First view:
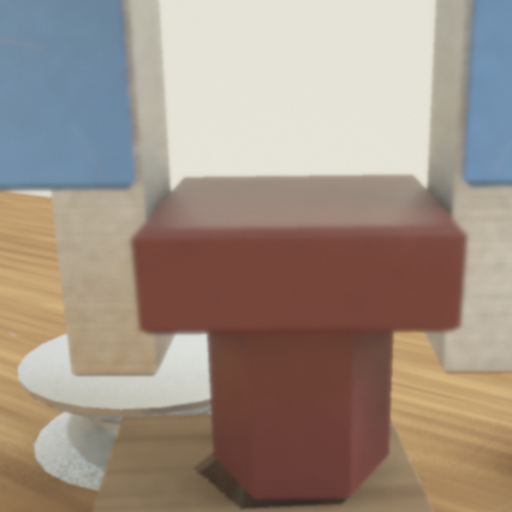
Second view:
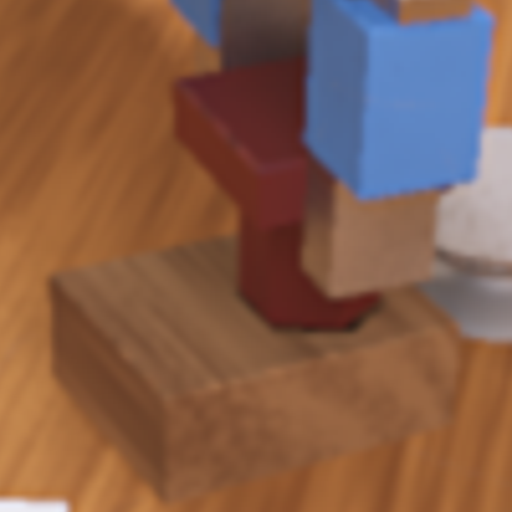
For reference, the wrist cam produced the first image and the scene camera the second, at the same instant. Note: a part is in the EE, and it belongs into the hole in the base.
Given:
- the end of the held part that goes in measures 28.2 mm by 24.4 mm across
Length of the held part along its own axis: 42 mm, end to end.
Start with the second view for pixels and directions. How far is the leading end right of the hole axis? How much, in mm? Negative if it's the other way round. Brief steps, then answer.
Leading end at (310, 297), hole at (312, 297)
Gap along the axis ≈ 1.7 mm
Pushed straight in, it lands at (310, 305)
Its miss has a component of 2.3 px left
Scale that way ≈ 5.09 px/mm
Offset = 2.3 / 5.09 = 0.5 mm
Final answer: -0.5

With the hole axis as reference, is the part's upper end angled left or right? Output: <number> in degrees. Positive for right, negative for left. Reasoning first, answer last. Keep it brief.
Leading end at (310, 297)
10 mm back along its center line: (310, 253)
If it were straight, that would be at (312, 253)
The difference has a component of 1.9 px left
At about 5.18 px/mm, that's 1.9 / 5.18 = 0.4 mm
Its upper end leans asin(0.4 / 10) = 2° that way, so its leading end points right
Final answer: -2

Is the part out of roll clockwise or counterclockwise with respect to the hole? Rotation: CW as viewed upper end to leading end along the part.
Clockwise

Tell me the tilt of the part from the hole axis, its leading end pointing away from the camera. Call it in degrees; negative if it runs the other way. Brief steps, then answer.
If it were straight, the part would be seen about 59° from end-on
It's seen about 59° from end-on
Its upper end leans 59 - 59 = 0°
Final answer: 0

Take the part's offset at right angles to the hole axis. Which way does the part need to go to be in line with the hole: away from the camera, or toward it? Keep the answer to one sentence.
It needs to go away from the camera.
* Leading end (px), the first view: (301, 460)
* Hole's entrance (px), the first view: (286, 464)
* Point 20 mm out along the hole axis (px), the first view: (284, 349)
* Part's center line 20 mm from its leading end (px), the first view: (300, 344)
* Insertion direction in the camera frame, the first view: [0.01, 0.95, 0.33]
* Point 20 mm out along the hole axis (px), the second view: (317, 208)
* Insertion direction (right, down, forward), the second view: [-0.12, 0.81, 0.57]
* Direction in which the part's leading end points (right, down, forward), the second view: [-0.08, 0.80, 0.59]
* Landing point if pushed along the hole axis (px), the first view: (301, 469)

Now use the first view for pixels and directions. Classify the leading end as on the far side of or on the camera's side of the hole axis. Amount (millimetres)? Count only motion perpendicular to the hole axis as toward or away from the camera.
1.8 mm to the camera's side

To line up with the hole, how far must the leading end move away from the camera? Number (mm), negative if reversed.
1.8

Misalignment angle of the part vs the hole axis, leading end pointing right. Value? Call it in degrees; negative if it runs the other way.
0

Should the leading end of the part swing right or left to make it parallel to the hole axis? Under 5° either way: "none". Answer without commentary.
none
